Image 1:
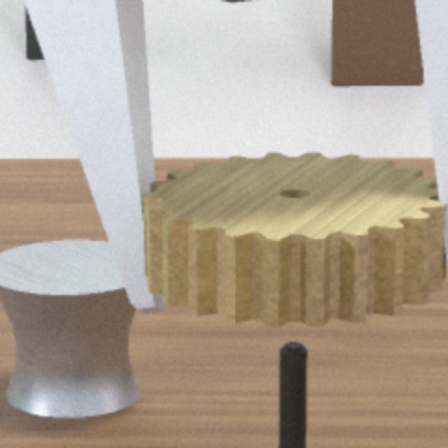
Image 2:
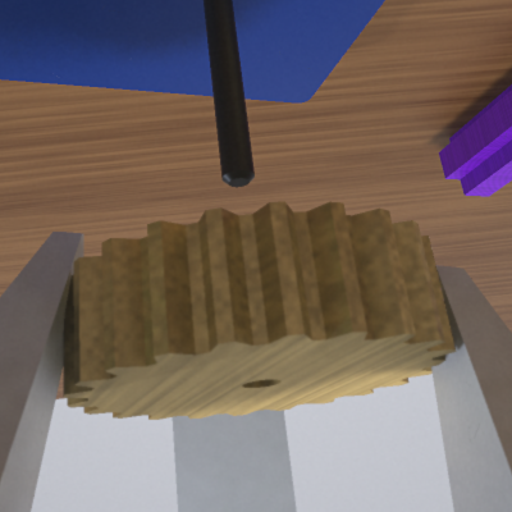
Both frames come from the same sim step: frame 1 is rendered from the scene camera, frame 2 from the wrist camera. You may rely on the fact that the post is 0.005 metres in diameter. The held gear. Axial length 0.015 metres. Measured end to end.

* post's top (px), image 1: (293, 344)
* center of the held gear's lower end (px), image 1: (293, 277)
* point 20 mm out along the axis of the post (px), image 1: (294, 238)
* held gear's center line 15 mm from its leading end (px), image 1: (294, 196)
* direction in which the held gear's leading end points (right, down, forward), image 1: [0.05, 0.92, 0.39]
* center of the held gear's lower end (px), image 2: (248, 274)
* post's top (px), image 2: (239, 182)
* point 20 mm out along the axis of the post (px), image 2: (254, 313)
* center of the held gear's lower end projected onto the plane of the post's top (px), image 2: (239, 189)
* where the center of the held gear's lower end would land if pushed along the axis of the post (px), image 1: (293, 349)
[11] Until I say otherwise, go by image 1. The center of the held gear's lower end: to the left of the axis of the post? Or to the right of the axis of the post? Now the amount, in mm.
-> 0.0 mm
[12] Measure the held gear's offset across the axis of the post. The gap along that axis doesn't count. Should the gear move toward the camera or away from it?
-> away
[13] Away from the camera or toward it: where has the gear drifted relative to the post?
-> Toward it
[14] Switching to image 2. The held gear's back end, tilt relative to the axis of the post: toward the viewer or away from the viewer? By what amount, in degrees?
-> 0°
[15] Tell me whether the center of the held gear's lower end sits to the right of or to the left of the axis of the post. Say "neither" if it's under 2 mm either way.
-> neither
